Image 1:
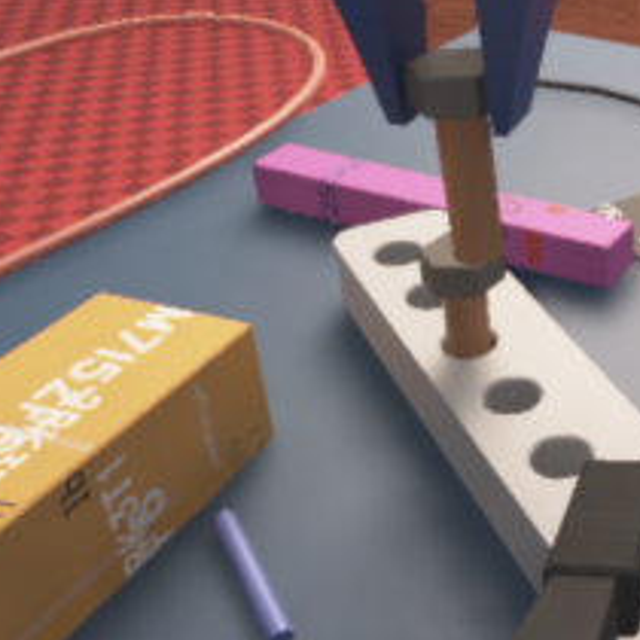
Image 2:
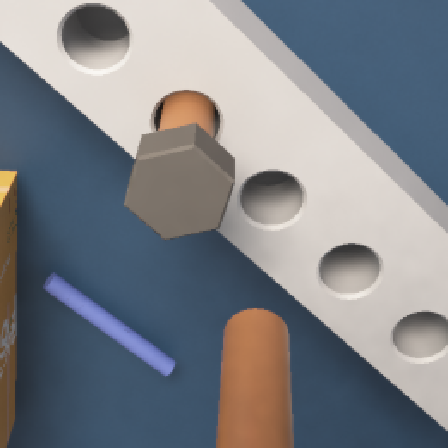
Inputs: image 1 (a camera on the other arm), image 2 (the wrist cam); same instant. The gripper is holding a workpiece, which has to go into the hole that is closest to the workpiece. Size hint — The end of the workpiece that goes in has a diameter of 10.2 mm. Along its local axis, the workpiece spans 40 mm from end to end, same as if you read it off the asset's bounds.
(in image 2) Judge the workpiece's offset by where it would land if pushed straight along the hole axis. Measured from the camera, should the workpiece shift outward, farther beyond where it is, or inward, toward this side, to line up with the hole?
Inward
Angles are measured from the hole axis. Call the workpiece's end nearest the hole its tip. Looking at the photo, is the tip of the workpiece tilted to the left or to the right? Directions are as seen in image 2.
To the right.
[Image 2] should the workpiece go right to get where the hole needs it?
yes
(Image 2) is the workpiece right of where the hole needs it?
no
